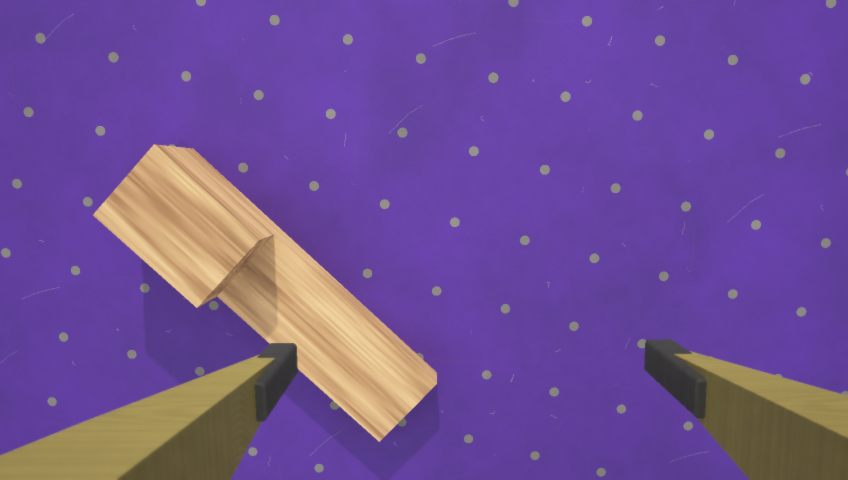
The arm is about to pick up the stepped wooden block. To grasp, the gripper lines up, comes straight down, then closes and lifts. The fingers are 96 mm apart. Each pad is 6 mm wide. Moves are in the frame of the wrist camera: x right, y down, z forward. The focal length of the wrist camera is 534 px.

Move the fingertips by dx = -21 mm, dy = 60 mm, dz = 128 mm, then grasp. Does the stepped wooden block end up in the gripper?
No

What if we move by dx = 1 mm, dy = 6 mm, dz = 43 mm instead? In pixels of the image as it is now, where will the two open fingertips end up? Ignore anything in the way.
(328, 347) and (596, 344)

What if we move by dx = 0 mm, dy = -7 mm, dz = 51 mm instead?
(329, 310) and (587, 307)

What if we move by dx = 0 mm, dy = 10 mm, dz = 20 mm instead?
(312, 374) and (617, 371)

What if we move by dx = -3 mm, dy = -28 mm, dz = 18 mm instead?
(300, 257) and (609, 253)

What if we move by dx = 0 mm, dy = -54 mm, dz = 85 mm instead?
(343, 191) and (563, 188)

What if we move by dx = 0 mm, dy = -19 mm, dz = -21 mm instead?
(276, 296) and (681, 292)

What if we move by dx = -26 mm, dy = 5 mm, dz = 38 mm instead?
(249, 350) and (524, 347)

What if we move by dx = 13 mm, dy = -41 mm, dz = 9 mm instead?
(348, 212) and (675, 208)
